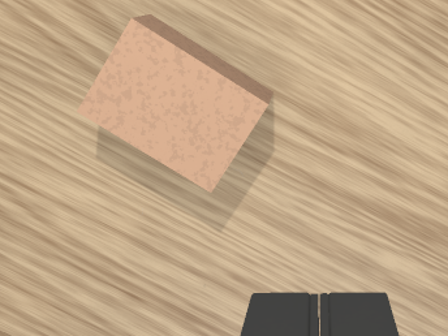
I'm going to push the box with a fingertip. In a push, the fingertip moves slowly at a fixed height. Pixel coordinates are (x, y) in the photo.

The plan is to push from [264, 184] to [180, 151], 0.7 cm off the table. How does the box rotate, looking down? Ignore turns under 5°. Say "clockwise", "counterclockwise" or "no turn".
clockwise
